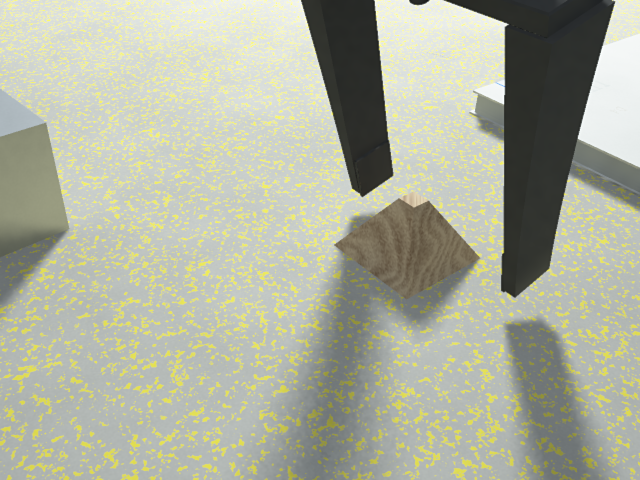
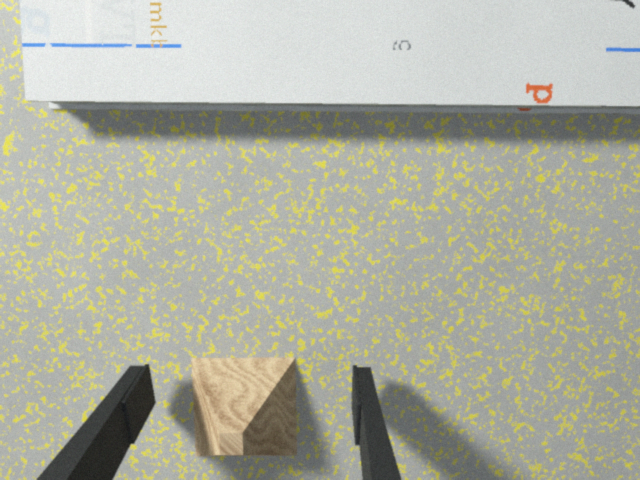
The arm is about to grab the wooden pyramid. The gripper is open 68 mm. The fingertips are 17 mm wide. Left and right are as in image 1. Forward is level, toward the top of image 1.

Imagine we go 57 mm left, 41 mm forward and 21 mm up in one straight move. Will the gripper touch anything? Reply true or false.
true
